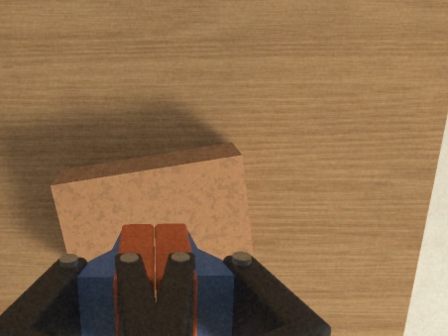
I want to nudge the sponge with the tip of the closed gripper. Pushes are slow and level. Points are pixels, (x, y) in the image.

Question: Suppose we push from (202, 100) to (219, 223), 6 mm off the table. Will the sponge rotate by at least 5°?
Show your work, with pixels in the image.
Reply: In the image, it goes mostly down.
The center of mass is at (154, 217). Projected to the push's height, it's at (154, 211).
The push's line passes right of the center of mass.
Pushing down, right of the center of mass, turns it clockwise.
Answer: Yes
